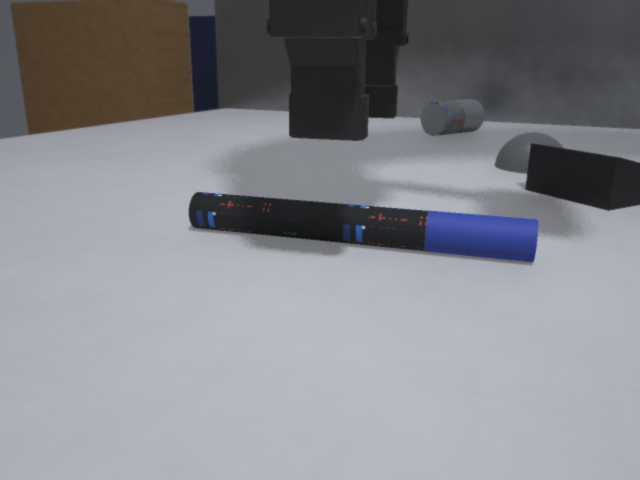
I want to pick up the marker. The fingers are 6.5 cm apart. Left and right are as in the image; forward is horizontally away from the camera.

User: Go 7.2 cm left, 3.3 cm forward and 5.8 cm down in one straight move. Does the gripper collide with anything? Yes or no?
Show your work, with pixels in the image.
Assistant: Path of the gripper's tip: (351, 125) to (191, 240)
Height above the table: 4.7 cm to -1.1 cm
After 8.1 cm, a finger hits the table at (146, 246).
Answer: Yes
